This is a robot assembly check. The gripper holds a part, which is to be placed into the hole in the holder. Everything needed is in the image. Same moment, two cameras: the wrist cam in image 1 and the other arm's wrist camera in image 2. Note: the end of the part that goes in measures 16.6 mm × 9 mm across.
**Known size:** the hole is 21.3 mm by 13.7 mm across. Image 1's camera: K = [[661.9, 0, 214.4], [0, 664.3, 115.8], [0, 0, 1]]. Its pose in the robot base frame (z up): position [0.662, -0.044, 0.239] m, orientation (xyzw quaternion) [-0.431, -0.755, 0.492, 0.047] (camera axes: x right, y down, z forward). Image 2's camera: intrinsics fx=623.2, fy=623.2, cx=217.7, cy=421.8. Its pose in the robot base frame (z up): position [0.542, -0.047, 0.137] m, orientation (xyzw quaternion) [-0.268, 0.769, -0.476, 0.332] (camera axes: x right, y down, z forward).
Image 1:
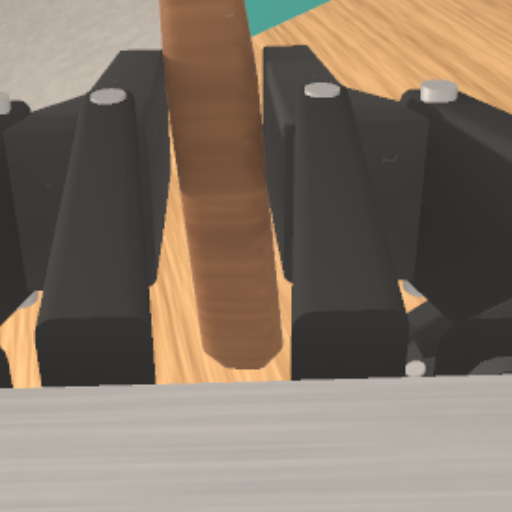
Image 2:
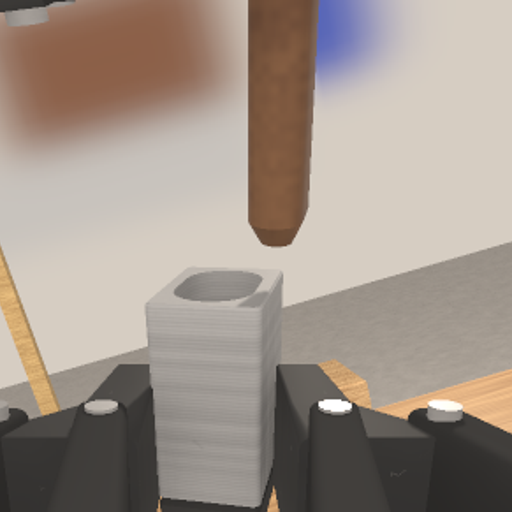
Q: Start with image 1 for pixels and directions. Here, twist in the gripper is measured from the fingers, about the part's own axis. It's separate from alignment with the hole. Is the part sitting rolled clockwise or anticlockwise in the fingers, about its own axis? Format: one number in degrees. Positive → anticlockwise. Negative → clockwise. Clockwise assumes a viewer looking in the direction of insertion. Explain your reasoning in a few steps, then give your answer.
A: Across its leading end, its midline runs from [220, 359] to [268, 361]
Square in the fingers, that would run from [220, 362] to [268, 357]
So it's rolled about 12° clockwise
Answer: -12

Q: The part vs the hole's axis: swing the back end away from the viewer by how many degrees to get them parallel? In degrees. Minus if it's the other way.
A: 1

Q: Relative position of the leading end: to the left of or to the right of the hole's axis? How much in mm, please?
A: Left, 3.5 mm

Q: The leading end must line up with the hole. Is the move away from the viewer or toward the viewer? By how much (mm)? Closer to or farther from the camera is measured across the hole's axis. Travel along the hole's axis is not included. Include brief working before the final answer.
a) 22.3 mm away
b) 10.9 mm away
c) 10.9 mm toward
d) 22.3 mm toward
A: Image 1: leading end at [244, 360], hole at [280, 419]
Image 2: leading end at [278, 237], hole at [219, 284]
Let g be the gap along the axis, d the offset away from image 1's camera, and s the offset to the right in image 1
s ≈ -3.5 mm
In image 1 it looks 12.4 mm out along the axis: 0.73 g + 0.68 d + 0.01 s = 12.4
In image 2 it looks 10.4 mm across the axis (right is positive): 0.99 d + 0.11 s = 10.4
Solving: g = 6.9 mm, d = 10.9 mm
Answer: c

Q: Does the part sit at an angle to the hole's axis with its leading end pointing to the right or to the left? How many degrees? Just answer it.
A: Left, 8 deg

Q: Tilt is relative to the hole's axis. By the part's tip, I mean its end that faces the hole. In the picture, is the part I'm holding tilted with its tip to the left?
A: Yes
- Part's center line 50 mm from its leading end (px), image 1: [216, 131]
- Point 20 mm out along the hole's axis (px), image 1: [255, 334]
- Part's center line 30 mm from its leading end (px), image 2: [283, 34]
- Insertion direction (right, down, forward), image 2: [0.02, 0.89, 0.45]
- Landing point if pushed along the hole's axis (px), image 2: [277, 276]
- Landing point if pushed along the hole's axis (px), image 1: [252, 386]

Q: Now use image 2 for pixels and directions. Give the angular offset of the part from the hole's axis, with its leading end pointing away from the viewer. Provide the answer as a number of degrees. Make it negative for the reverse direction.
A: 8

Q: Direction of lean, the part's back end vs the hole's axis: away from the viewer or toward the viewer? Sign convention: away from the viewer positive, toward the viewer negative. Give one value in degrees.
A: -8
